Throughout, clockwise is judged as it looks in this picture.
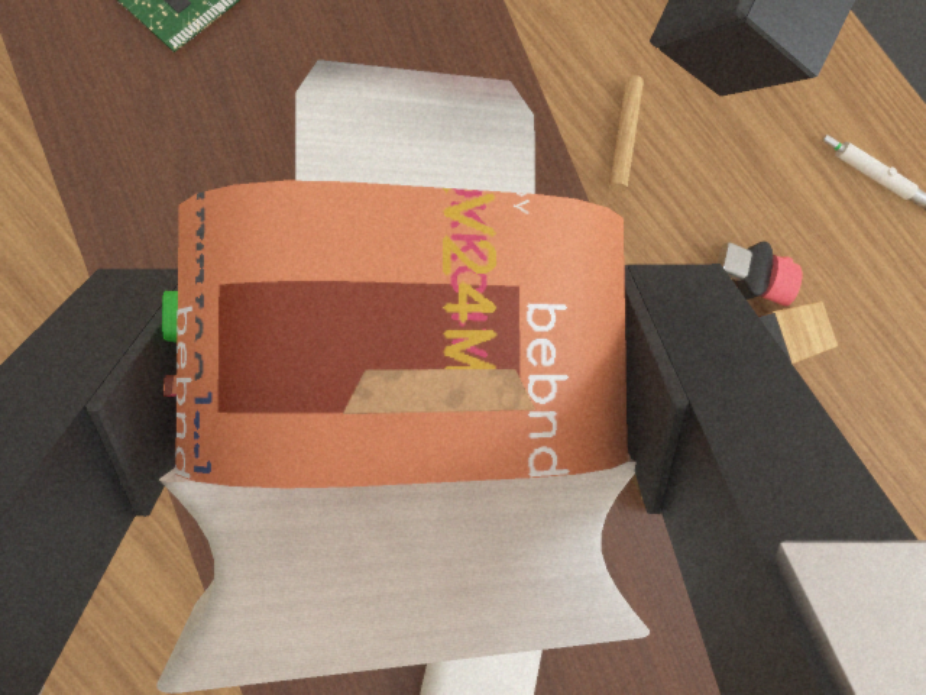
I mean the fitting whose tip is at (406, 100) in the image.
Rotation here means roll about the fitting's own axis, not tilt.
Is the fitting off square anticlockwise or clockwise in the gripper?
clockwise
